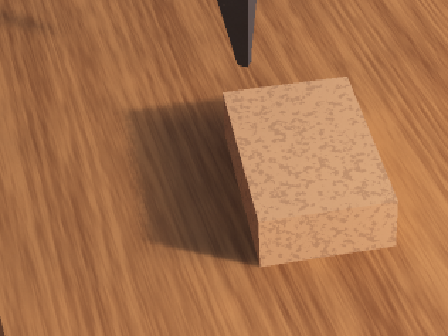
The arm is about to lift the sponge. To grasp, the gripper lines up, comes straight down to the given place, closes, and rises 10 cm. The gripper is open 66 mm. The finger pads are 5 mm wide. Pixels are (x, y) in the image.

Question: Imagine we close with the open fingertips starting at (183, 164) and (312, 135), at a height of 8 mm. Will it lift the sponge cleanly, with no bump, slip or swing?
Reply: No
